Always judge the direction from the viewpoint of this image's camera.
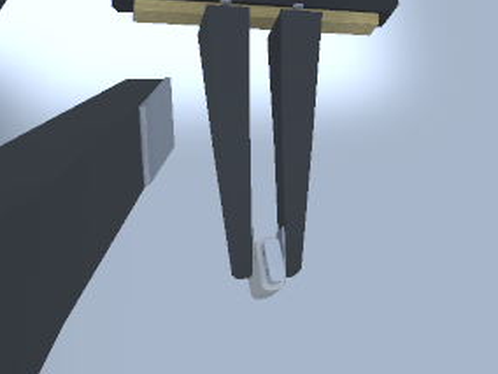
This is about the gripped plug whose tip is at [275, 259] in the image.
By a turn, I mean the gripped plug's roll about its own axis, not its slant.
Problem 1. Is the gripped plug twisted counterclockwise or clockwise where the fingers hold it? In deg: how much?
9° counterclockwise

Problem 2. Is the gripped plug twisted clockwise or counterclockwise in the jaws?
Counterclockwise
